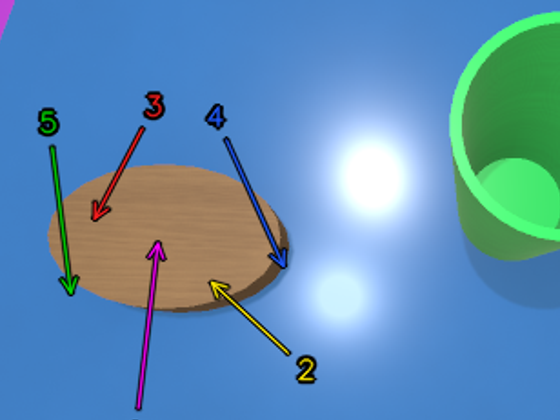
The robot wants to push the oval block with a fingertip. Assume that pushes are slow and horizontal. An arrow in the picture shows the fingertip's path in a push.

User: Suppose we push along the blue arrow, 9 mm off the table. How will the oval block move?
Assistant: It slides, and turns clockwise by about 35° (seen from above).
